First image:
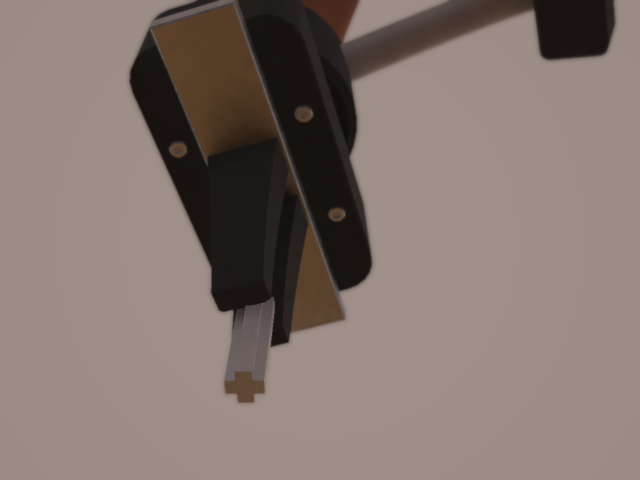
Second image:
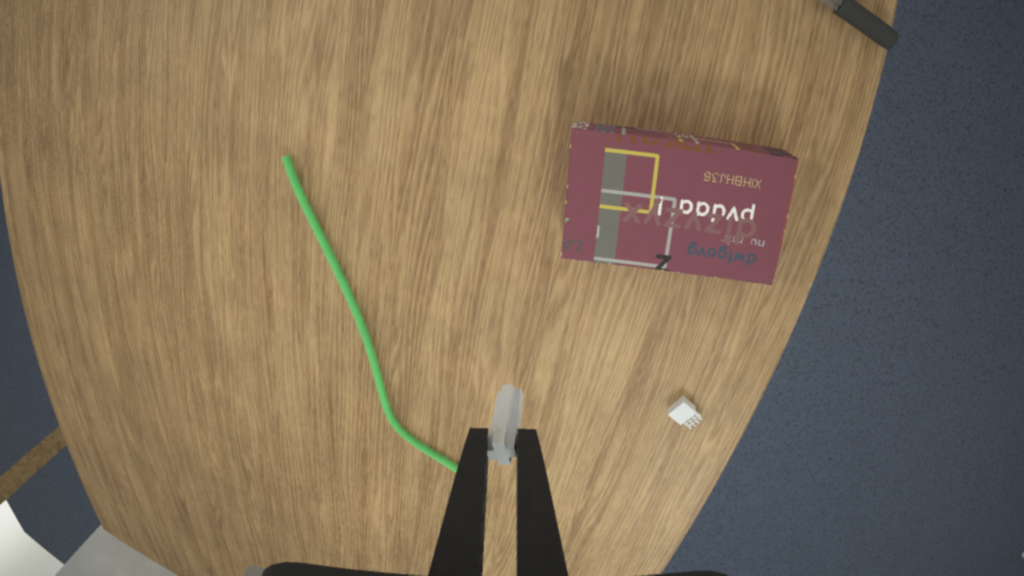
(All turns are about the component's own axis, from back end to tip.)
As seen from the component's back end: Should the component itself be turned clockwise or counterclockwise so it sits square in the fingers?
Clockwise
